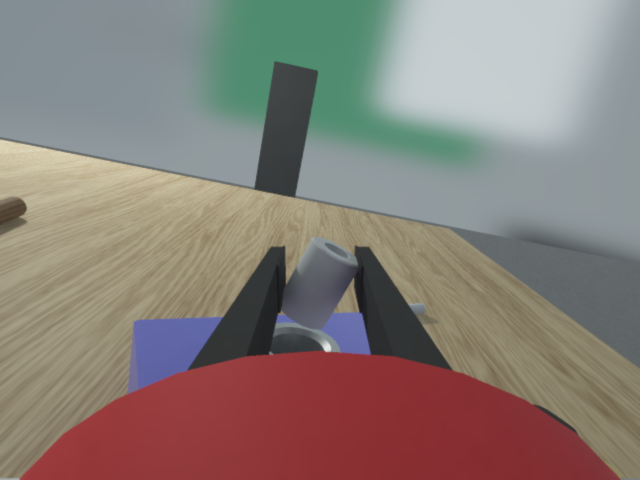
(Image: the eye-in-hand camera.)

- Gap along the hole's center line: 14.8 mm
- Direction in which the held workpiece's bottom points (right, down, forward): [-0.48, 0.85, 0.22]
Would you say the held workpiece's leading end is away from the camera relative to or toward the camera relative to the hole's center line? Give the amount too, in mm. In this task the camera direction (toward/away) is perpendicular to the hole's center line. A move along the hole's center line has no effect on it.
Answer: Toward, 2.6 mm
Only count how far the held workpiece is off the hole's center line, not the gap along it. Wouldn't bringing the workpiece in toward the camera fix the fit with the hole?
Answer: No
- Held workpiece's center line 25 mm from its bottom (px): [333, 257]
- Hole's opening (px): [297, 344]
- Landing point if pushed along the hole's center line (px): [294, 346]
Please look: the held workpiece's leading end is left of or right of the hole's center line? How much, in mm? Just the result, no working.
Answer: Left, 1.2 mm
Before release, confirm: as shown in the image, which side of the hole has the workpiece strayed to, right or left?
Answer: Left
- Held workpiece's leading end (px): [301, 312]
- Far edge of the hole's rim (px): [300, 330]
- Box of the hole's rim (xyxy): [269, 329, 326, 361]
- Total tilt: 17 degrees
